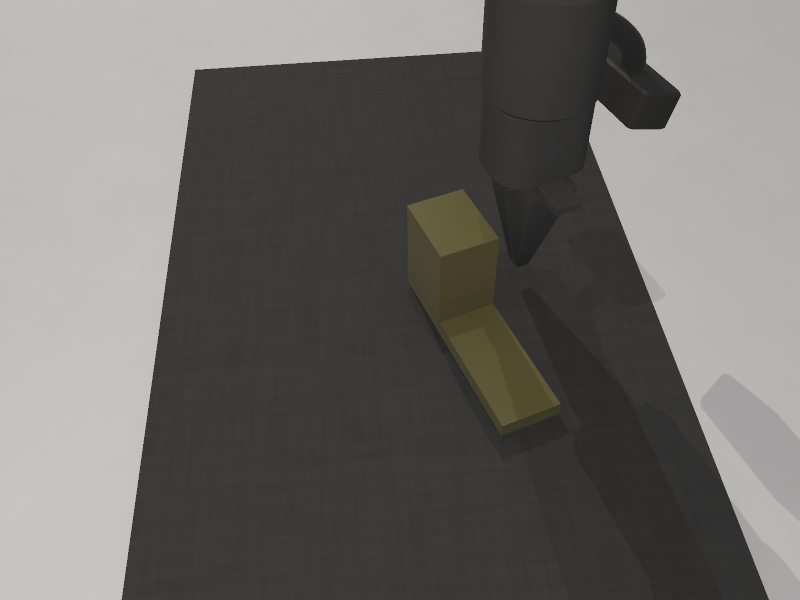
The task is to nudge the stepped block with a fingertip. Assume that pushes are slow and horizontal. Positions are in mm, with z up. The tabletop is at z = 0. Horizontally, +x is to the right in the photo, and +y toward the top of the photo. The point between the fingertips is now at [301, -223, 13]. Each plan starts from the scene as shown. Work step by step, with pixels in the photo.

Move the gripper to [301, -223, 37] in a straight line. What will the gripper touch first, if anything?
Path of the gripper's tip: [518, 261] to [521, 234]
Height above the table: 13 mm to 37 mm
Nothing is in the way.
Answer: Nothing

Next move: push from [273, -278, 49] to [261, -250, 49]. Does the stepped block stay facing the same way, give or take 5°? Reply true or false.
Center of mass: [459, 282]
Path: [483, 285] to [459, 251]
Looking along the push, its line passes 1 mm right of the center of mass.
That leaves almost no lever to turn it.
Answer: true

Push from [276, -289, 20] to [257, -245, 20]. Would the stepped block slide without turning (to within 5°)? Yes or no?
Center of mass: [459, 282]
Path: [488, 335] to [452, 280]
The line of the push goes through the center of mass.
That leaves almost no lever to turn it.
Answer: Yes

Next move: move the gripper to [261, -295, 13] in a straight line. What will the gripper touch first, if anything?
Path of the gripper's tip: [518, 261] to [461, 351]
Height above the table: 13 mm to 13 mm
After 24 mm, a finger hits the stepped block at [477, 209].
Answer: The stepped block
